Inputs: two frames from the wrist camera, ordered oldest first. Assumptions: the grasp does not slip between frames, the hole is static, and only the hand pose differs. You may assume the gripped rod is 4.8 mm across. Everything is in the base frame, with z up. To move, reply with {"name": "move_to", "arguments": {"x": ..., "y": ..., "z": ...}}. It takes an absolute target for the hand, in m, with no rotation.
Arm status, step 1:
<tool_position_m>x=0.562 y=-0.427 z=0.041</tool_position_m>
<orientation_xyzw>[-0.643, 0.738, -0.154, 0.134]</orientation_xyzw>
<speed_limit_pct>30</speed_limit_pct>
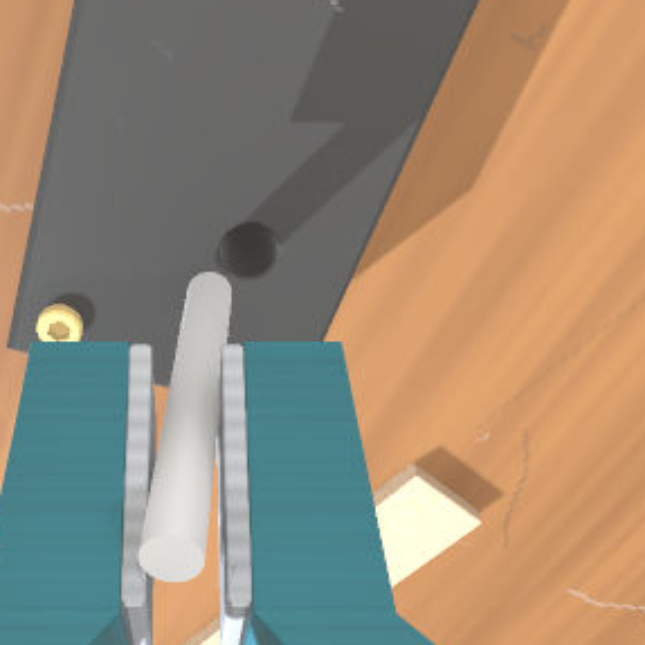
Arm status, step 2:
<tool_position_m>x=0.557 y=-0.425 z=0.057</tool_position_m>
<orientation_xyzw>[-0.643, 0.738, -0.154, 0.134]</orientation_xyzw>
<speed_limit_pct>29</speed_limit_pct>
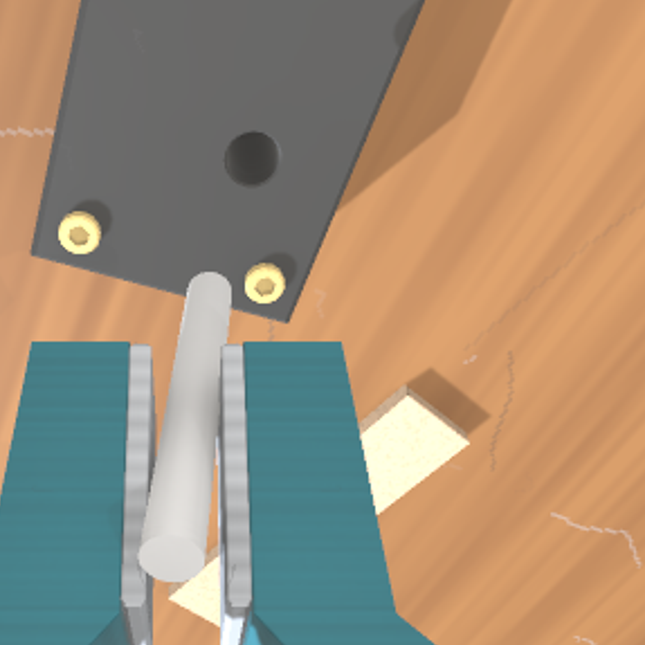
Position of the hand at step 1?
x=0.562 y=-0.427 z=0.041

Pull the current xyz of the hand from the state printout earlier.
x=0.557 y=-0.425 z=0.057
